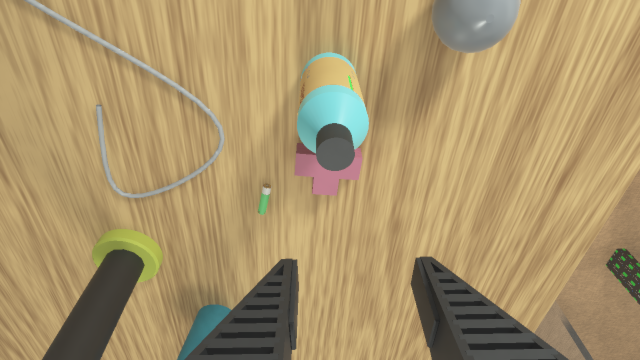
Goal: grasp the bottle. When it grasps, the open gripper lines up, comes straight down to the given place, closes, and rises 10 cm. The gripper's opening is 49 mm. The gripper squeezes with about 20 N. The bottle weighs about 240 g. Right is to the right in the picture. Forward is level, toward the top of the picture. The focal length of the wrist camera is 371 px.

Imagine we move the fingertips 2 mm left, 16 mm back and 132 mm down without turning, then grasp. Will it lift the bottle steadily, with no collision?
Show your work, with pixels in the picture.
Open fingertips: (303, 150) and (368, 149)
Their height above the table: 145 mm
Way in: clear.
The fingers overlap it by 10 mm from their tips.
Width at the pads: 27 mm
Once gripped, the pads press on it head-on.
Weight: about 240 g
Center of mass: (330, 104), 2 mm horizontally from the middle of where it's gripped
The pads can hold that.
Answer: Yes.

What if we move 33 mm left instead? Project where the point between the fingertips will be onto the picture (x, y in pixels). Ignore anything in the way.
(278, 272)

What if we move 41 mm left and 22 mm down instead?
(265, 236)
